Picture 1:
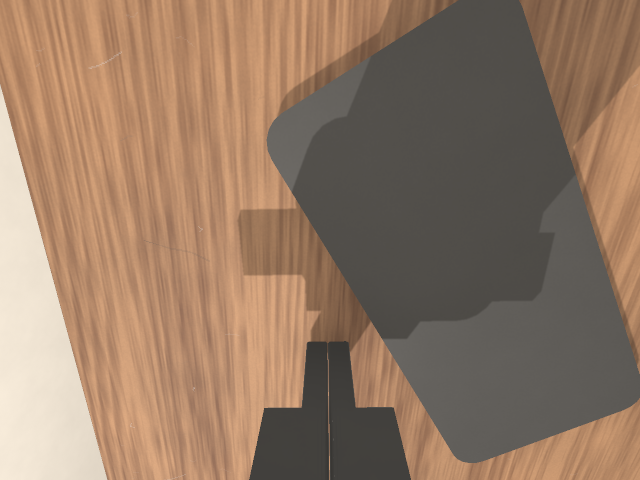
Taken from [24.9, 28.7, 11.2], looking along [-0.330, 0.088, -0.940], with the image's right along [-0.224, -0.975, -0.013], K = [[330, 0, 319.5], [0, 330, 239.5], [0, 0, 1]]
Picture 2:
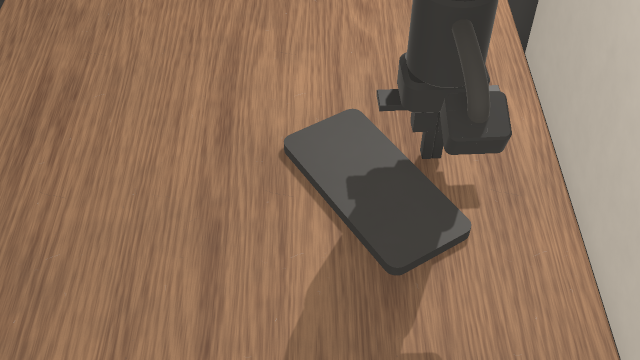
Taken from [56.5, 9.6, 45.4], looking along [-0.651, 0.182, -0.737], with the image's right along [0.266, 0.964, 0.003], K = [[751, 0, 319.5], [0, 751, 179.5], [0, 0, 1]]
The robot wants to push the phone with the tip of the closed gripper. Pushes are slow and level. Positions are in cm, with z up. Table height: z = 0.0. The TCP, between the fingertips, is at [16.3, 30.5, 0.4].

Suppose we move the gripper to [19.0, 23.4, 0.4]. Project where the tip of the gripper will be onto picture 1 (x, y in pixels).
[509, 257]

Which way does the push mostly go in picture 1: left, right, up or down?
right

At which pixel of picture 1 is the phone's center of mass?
[473, 279]

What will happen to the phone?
It slides along with almost no turn.
